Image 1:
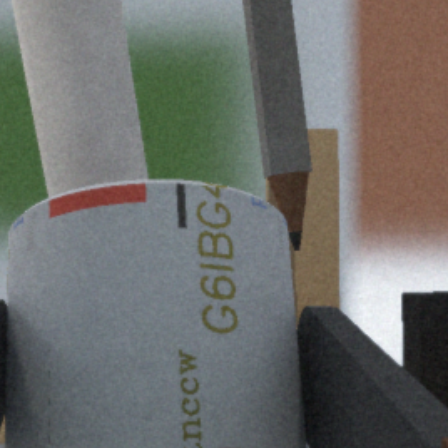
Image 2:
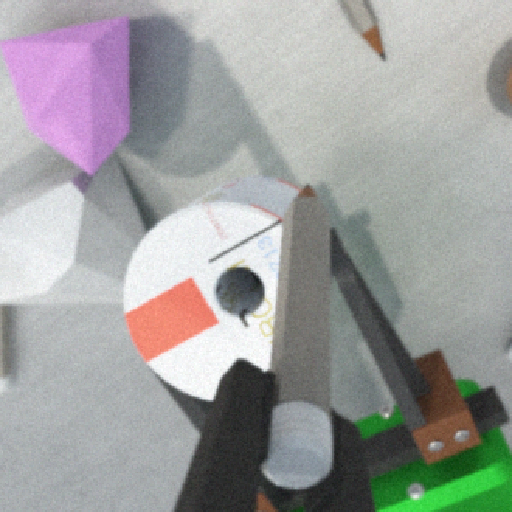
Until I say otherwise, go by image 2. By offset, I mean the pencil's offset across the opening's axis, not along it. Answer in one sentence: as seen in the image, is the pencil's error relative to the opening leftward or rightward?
Its error is rightward.
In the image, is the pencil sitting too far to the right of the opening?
Yes
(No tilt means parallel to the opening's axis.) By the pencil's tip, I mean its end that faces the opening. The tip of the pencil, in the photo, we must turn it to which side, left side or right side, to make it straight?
right
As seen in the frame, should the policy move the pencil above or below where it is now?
Below
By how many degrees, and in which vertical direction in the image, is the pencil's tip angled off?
18° up
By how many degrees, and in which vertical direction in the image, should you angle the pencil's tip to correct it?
18° down
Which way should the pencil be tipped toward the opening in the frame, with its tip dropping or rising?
dropping
